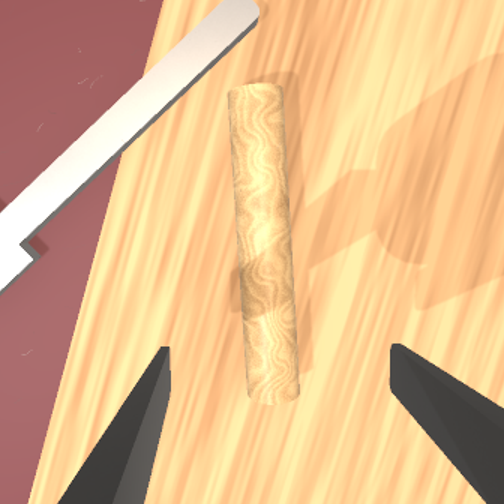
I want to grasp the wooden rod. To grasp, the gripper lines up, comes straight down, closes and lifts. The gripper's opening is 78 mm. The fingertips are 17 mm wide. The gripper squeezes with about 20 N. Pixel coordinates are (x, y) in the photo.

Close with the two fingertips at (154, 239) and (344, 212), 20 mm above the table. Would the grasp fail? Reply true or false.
true
